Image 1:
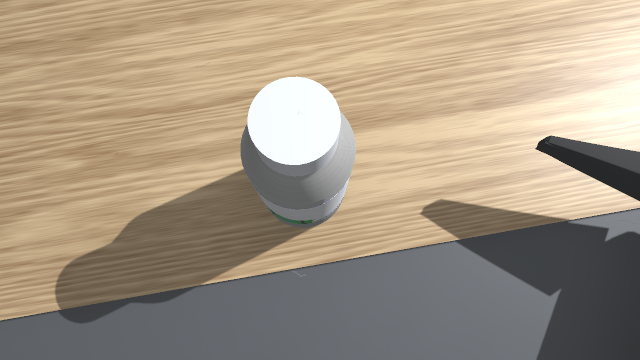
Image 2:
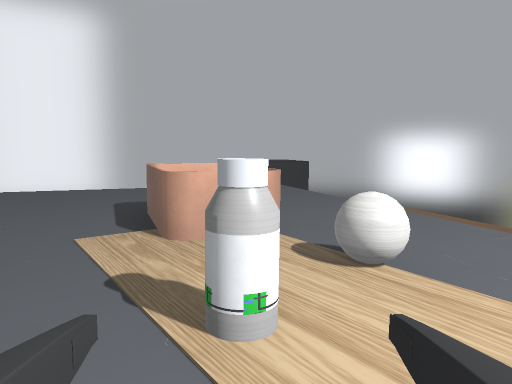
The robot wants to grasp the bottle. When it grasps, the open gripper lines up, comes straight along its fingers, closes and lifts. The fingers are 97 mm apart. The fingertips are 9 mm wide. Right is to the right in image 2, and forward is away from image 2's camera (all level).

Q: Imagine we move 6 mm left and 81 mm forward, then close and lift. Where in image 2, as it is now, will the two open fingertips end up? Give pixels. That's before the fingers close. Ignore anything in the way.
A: (150, 255) and (326, 256)

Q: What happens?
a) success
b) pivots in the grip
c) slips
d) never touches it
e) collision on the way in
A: a

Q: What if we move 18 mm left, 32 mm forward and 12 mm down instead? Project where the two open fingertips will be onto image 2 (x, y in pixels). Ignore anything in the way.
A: (87, 316) and (318, 315)

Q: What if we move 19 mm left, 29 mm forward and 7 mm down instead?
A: (80, 307) and (317, 307)

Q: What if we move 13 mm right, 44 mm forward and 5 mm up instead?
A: (169, 269) and (384, 269)

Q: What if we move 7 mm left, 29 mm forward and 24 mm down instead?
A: (114, 346) and (345, 346)
